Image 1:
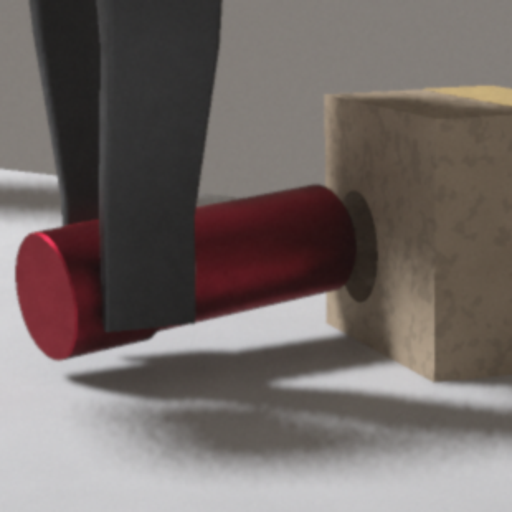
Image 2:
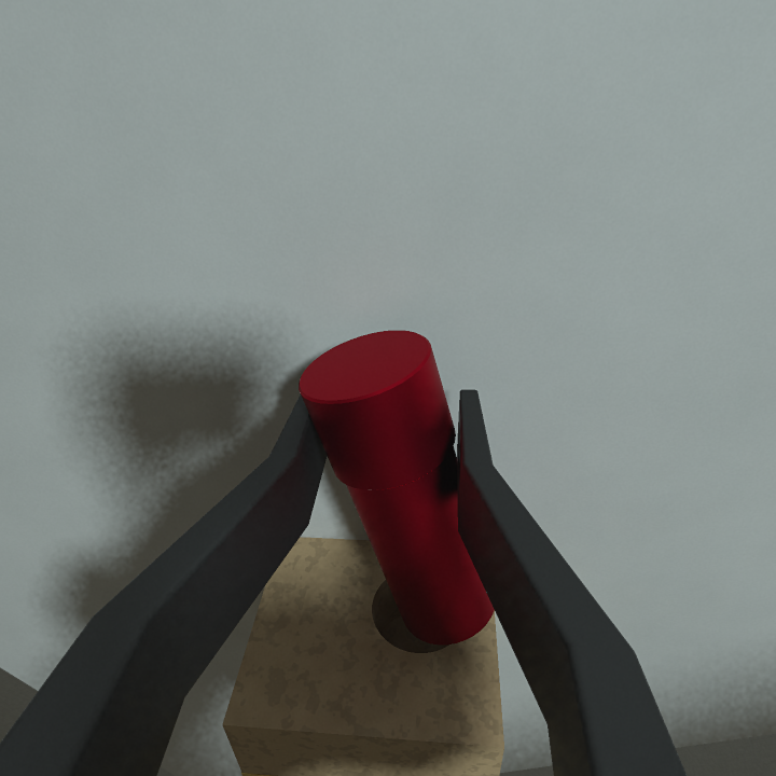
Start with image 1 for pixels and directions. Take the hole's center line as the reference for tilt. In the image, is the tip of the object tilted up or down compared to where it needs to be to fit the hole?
up
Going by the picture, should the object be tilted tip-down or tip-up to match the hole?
tip-down
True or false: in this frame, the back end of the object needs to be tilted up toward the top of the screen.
True
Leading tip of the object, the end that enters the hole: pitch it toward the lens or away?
Toward the lens
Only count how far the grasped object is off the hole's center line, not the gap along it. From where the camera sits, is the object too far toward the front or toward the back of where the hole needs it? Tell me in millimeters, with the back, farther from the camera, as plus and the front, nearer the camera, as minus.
+7.9 mm
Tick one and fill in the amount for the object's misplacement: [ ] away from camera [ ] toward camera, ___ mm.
Away from camera, 7.9 mm
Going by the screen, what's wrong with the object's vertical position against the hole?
It's high
